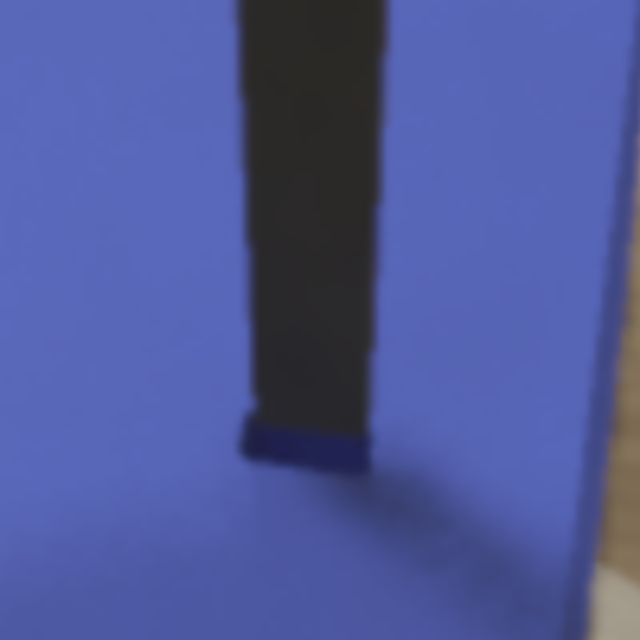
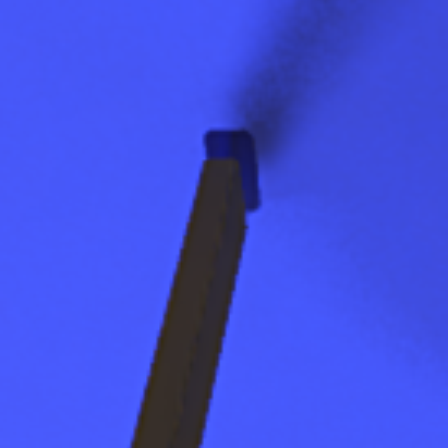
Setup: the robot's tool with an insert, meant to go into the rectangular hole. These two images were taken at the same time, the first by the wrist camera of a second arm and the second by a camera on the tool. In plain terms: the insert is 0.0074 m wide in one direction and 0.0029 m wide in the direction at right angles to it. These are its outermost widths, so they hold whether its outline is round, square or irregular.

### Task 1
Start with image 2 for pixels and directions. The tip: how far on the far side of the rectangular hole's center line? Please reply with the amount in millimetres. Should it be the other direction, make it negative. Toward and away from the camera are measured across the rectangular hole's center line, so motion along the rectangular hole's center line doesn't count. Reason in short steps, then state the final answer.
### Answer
Image 2: tip at (225, 196), rectangular hole at (232, 171)
Image 1: tip at (313, 411), rectangular hole at (306, 441)
Let g be the gap along the axis, d the offset away from image 2's camera, and s the offset to the right in image 2
s ≈ -0.1 mm
In image 2 it looks 2.0 mm out along the axis: 0.6 g + 0.8 d = 2.0
In image 1 it looks 0.4 mm across the axis (right is positive): -0.9 d - 0.43 s = 0.4
Solving: g = 3.9 mm, d = -0.4 mm
Final answer: -0.4

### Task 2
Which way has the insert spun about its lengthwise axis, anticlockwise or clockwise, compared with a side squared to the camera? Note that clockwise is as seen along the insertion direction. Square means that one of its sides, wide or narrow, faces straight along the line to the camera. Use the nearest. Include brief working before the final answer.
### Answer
Across its tip, its midline runs from (207, 196) to (243, 196)
Square to the camera, that would run from (207, 191) to (243, 200)
So it's rolled about 17° anticlockwise
Final answer: Anticlockwise
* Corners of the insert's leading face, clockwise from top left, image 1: (258, 383), (374, 399), (368, 440), (250, 424)
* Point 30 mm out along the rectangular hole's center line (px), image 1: (305, 166)
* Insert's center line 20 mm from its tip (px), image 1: (313, 231)
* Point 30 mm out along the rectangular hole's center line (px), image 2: (173, 427)
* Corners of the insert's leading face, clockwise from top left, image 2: (201, 158), (238, 158), (248, 232), (212, 232)
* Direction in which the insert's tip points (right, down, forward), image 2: [0.00, -0.63, 0.78]
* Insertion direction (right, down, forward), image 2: [0.00, -0.63, 0.78]
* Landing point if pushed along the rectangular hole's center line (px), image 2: (232, 167)
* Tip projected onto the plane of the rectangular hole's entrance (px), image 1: (313, 442)
